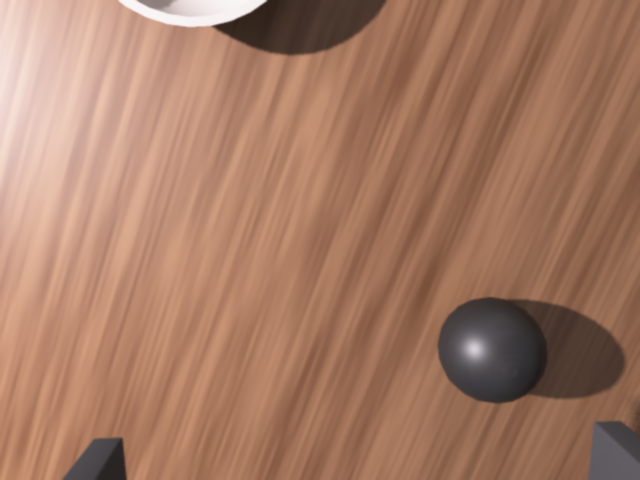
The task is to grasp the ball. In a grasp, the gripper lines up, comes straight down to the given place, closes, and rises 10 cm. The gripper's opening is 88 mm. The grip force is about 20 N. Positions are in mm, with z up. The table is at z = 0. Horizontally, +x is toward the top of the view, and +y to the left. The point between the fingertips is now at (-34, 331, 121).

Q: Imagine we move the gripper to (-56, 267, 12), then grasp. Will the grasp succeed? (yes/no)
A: yes
